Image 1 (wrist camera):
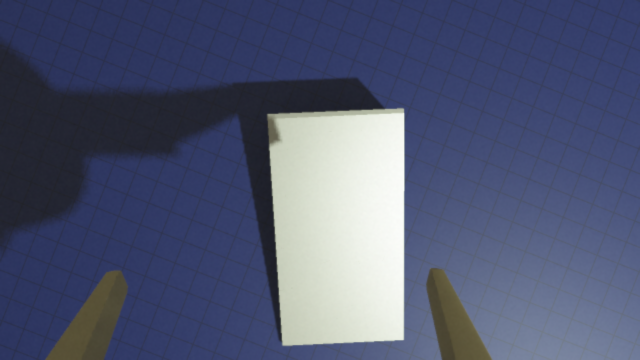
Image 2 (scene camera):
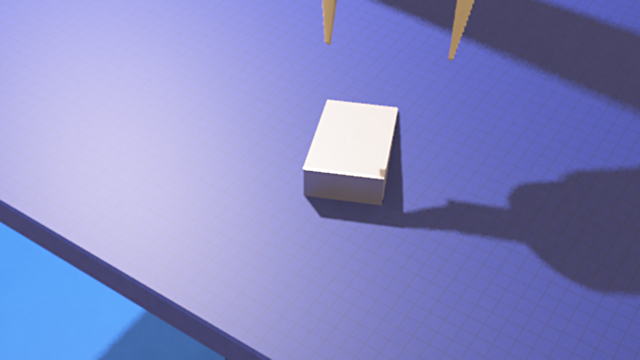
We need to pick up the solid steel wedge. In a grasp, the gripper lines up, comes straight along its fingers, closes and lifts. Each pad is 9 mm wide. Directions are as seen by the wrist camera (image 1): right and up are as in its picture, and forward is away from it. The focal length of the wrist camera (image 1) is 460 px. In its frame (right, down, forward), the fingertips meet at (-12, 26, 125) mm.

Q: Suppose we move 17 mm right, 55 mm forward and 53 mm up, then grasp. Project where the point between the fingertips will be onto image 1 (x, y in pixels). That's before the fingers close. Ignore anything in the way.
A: (333, 112)

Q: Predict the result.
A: The fingers miss it, and close on air.
